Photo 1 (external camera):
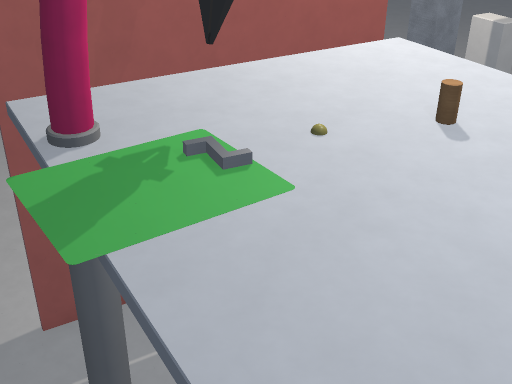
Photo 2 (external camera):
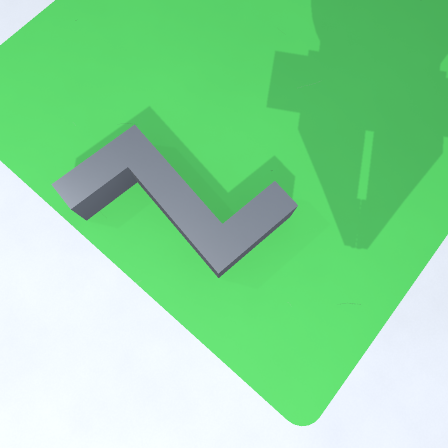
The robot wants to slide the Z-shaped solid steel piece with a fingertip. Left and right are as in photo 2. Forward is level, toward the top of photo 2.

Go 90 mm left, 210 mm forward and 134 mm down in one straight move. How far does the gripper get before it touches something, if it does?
About 229 mm
